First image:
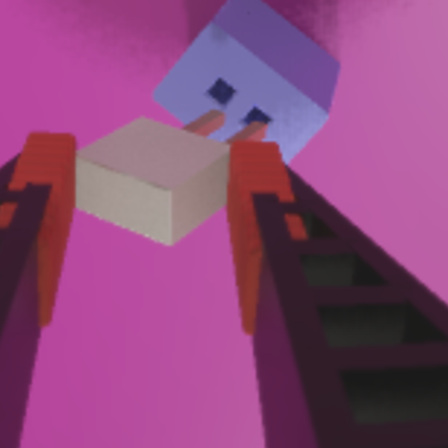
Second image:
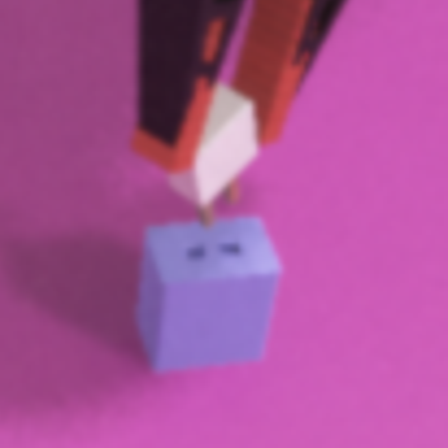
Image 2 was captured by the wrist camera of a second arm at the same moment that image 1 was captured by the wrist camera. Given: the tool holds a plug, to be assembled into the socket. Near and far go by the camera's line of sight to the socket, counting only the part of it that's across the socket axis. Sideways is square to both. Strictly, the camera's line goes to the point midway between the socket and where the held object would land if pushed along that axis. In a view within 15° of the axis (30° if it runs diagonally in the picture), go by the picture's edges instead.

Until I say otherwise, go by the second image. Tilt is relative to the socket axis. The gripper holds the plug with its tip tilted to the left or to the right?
The tip is tilted to the right.

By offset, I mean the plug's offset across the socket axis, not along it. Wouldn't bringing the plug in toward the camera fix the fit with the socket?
Yes

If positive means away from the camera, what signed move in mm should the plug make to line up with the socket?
-2.0 mm

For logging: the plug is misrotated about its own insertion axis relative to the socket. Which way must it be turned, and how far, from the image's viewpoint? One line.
clockwise 34.1 degrees

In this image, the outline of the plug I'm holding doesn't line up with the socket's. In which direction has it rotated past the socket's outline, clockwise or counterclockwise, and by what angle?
Counterclockwise, 34.1°.

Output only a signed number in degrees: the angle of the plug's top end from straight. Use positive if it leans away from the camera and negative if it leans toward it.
-17.7

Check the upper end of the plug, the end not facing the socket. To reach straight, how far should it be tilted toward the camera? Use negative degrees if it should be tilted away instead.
-17.7°
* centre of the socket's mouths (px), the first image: (238, 106)
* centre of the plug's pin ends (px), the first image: (239, 123)
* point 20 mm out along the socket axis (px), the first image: (214, 152)
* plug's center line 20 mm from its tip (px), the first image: (169, 168)
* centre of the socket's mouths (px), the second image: (212, 249)
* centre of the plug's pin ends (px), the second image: (219, 210)
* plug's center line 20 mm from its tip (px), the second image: (211, 155)
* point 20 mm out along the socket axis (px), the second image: (223, 177)
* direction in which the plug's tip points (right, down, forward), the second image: [0.18, 0.42, 0.89]
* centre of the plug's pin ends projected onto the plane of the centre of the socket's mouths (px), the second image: (214, 243)
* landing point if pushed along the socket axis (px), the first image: (249, 103)
